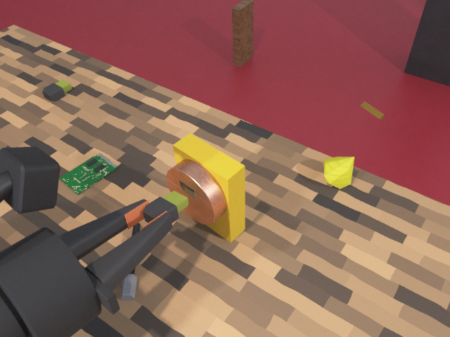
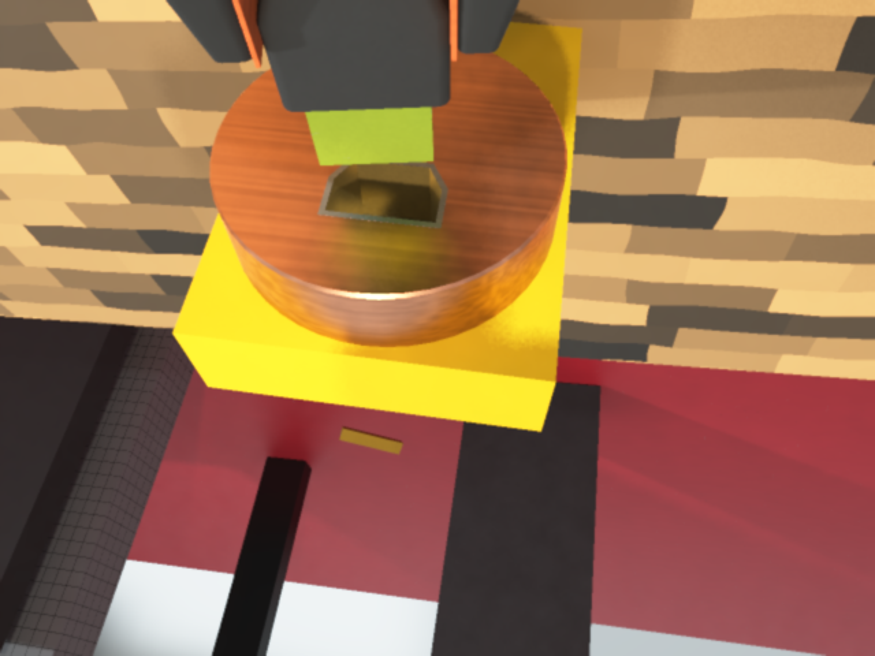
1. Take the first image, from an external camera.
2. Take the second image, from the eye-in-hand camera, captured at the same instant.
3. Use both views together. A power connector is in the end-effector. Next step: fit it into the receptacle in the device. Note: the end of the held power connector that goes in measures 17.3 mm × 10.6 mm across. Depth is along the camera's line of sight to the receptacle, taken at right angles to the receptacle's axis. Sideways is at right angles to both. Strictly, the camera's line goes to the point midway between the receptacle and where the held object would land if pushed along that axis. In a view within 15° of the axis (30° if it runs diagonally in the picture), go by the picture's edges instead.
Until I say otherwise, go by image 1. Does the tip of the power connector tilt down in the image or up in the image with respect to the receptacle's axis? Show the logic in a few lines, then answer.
Tip at (181, 198)
30 mm back along its center line: (154, 217)
If it were straight, that would be at (155, 220)
The difference has a component of 2.9 px up in the image
At about 1.22 px/mm, that's 2.9 / 1.22 = 2.4 mm
Its tail end leans asin(2.4 / 30) = 5° that way, so its tip points down in the image
Answer: Down

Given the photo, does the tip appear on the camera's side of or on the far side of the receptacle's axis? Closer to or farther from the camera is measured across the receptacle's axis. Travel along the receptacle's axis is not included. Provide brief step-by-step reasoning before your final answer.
Image 1: tip at (181, 198), receptacle at (187, 189)
Image 2: tip at (377, 135), receptacle at (386, 189)
Let g be the gap along the axis, d the offset away from image 1's camera, and s the offset downward in image 1
s ≈ 3.1 mm
In image 1 it looks 8.5 mm out along the axis: 0.91 g + 0.41 d = 8.5
In image 2 it looks -0.5 mm across the axis (right is positive): 0.77 d - 0.64 s = -0.5
Solving: g = 8.5 mm, d = 1.9 mm
Answer: Far side

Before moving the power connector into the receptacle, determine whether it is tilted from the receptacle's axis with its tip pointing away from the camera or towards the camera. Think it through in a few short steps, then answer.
If it were straight, the power connector would be seen about 67° from end-on
It's seen about 62° from end-on
Its tail end leans 67 - 62 = 5° towards the camera, so its tip points away from the camera
Answer: Away

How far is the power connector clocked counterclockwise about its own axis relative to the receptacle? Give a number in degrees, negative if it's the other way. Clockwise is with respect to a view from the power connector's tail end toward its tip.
+10
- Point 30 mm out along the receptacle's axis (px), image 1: (161, 210)
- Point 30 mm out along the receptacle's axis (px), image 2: (369, 33)
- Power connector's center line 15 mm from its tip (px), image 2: (366, 66)
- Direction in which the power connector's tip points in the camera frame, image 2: [0.02, 0.39, 0.92]
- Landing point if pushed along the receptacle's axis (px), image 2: (381, 173)
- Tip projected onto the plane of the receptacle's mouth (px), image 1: (189, 193)
